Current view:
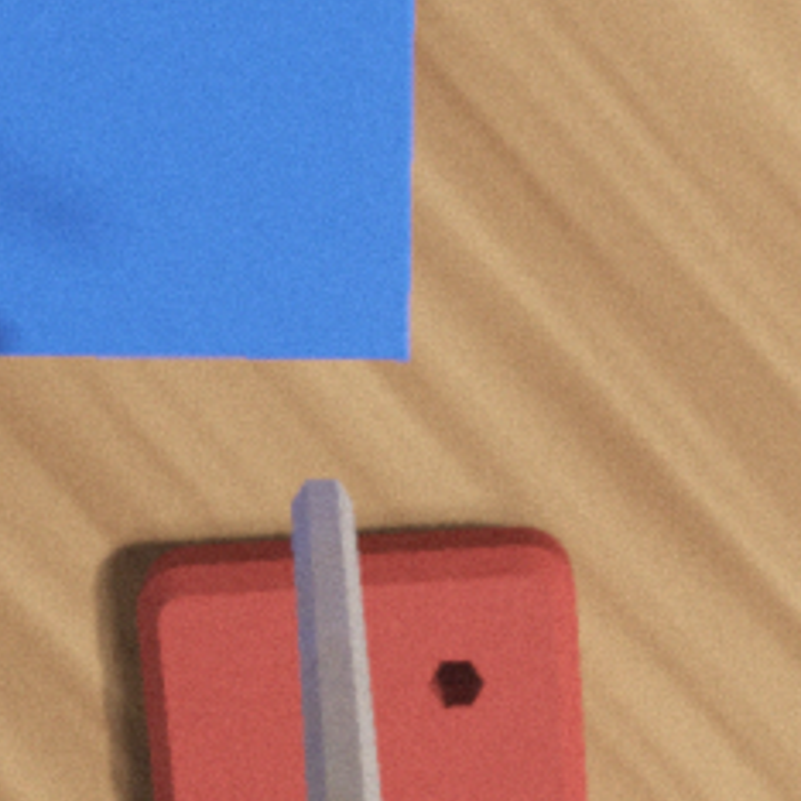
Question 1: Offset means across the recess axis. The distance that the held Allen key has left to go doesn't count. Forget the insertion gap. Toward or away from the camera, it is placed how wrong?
Too much toward the camera
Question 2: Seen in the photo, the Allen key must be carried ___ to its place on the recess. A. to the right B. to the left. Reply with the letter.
A
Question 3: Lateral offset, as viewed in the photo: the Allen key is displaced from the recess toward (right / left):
Left
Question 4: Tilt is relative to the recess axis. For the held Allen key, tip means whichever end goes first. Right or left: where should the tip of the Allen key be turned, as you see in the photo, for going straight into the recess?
right
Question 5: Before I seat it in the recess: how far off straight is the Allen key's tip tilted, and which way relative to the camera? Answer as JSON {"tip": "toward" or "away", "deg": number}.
{"tip": "toward", "deg": 9}
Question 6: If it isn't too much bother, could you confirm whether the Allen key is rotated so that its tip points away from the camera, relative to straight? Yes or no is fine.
No
